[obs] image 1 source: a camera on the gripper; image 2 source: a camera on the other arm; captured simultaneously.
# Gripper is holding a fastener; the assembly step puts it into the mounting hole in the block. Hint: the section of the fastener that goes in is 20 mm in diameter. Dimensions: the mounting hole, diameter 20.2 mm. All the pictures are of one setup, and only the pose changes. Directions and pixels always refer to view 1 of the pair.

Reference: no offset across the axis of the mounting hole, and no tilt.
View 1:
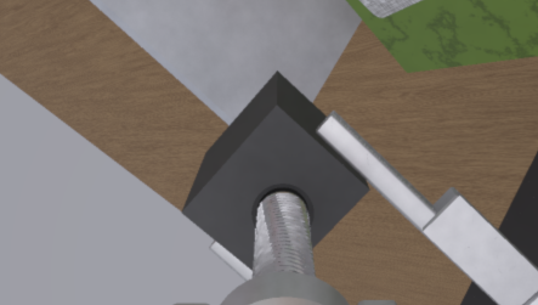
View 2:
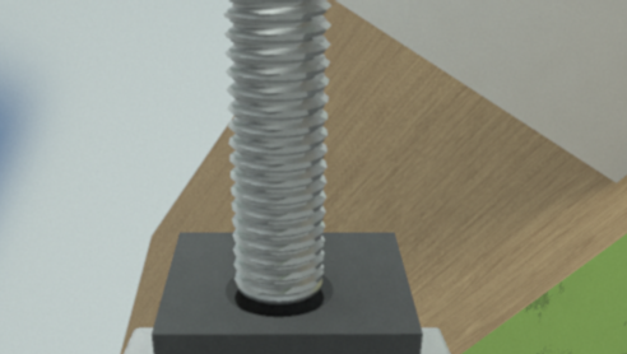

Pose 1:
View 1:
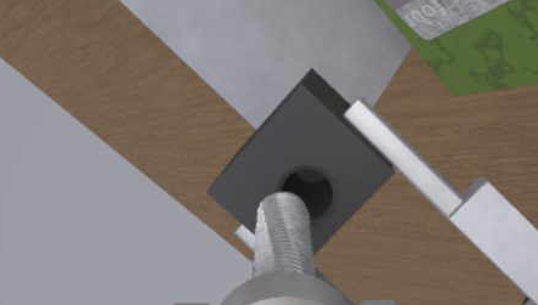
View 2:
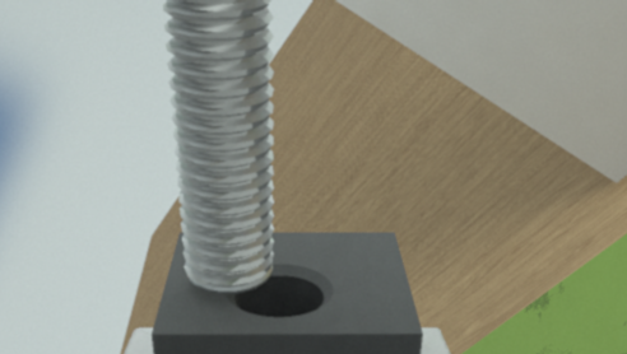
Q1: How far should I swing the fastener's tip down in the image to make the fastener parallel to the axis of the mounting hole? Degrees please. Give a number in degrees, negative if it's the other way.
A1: +3

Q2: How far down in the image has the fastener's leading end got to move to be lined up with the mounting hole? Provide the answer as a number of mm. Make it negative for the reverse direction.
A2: -6.9
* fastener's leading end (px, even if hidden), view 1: [282, 215]
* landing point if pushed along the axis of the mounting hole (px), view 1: [283, 212]
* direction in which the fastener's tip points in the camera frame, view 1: [-0.02, -0.38, 0.92]

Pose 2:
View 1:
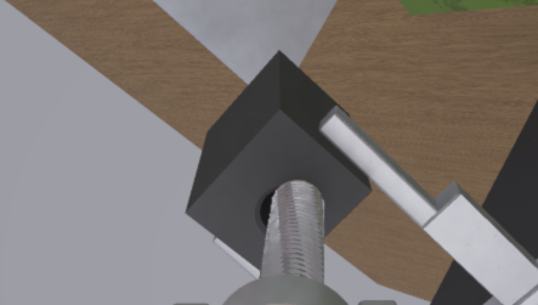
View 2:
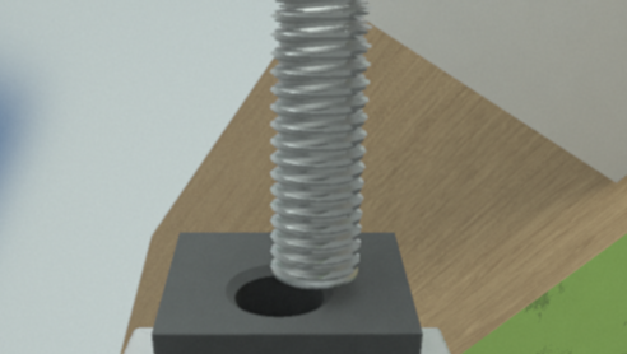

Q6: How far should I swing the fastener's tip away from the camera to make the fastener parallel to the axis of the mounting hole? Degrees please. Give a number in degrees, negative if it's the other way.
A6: -4

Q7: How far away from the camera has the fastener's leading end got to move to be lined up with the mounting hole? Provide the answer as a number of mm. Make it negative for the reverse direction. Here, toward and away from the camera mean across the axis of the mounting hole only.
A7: +6.2
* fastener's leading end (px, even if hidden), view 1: [298, 203]
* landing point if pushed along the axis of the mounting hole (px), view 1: [298, 199]
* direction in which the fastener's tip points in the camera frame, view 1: [0.03, -0.43, 0.90]

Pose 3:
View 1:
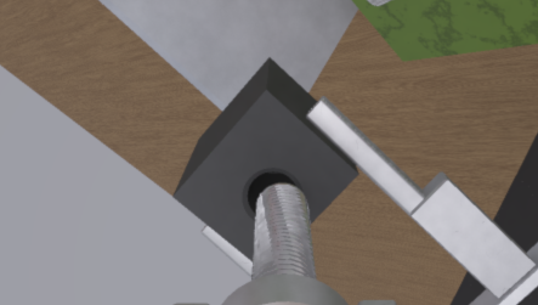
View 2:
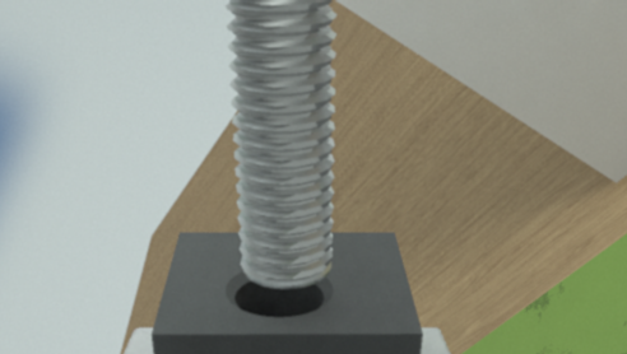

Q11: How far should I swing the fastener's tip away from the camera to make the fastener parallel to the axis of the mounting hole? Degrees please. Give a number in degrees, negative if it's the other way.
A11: +1

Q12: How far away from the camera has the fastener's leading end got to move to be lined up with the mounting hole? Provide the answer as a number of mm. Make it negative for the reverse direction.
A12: -1.0
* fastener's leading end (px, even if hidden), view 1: [282, 206]
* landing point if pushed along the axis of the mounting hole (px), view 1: [282, 200]
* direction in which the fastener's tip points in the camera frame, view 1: [-0.02, -0.42, 0.91]

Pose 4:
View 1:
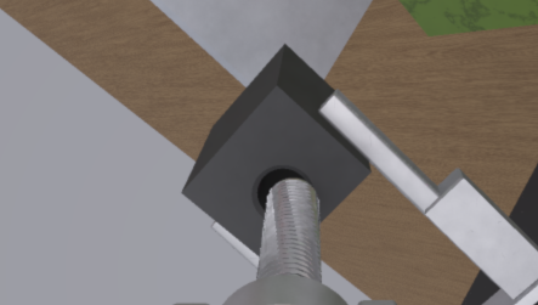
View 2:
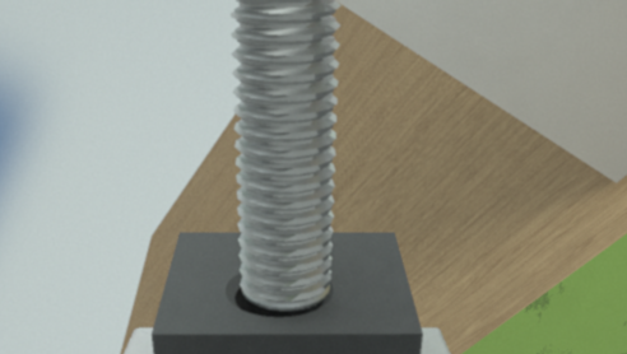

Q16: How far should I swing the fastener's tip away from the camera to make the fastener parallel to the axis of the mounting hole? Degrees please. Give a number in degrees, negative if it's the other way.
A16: 0

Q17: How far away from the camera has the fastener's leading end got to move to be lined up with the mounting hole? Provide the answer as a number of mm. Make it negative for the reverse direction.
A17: -1.3
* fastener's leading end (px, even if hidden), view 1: [293, 201]
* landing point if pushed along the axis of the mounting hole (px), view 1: [293, 199]
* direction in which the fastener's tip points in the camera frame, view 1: [0.02, -0.43, 0.90]

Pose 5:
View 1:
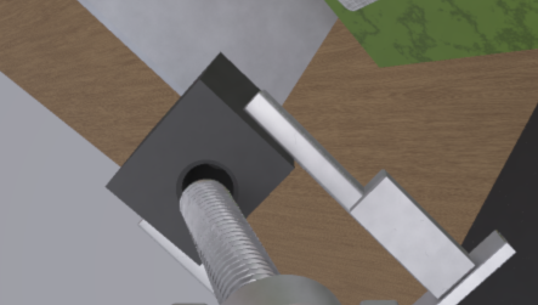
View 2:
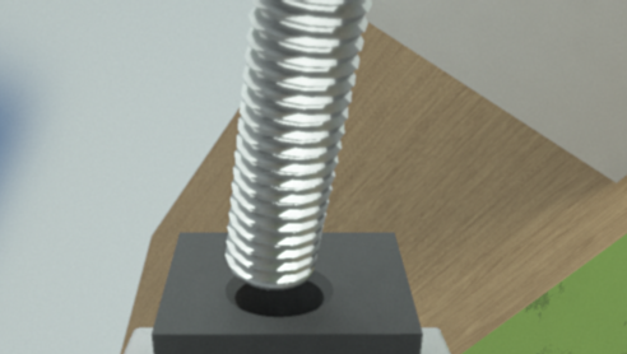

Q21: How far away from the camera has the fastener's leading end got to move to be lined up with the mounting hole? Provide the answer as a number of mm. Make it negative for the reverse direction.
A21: -2.5
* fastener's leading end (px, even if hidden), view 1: [205, 203]
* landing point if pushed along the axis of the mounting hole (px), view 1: [207, 197]
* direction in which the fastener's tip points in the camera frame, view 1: [-0.28, -0.42, 0.86]
